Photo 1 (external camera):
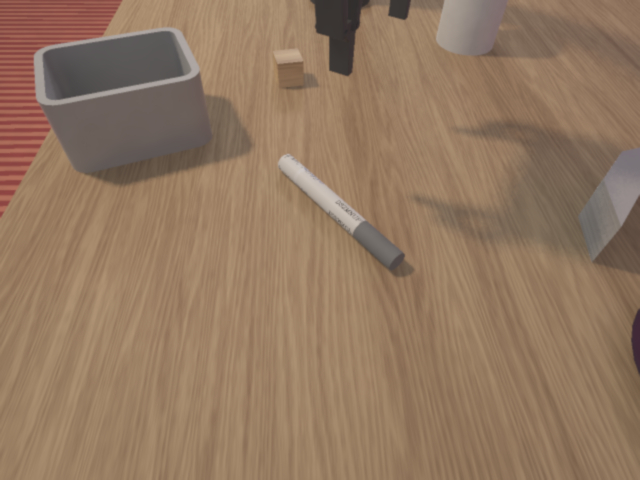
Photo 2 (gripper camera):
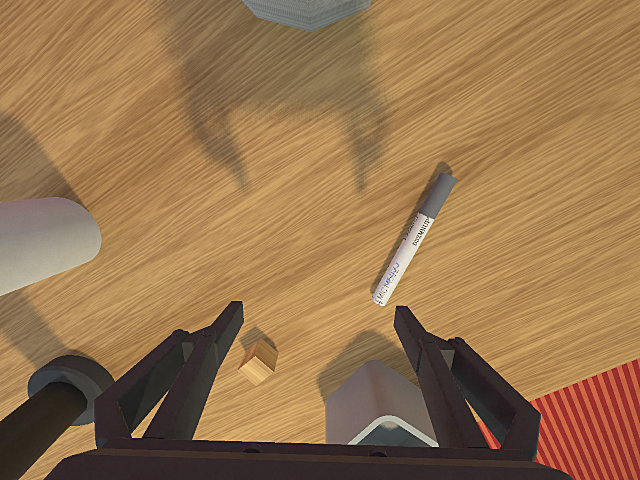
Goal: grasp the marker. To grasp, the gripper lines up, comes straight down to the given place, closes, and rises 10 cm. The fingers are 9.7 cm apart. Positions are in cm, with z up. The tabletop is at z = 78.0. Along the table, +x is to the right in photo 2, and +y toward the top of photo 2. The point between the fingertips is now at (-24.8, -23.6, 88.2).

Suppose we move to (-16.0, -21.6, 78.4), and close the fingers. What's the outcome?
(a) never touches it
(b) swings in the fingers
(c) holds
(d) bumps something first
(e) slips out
c

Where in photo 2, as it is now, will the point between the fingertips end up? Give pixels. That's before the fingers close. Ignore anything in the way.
(407, 241)

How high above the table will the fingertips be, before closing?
0.4 cm
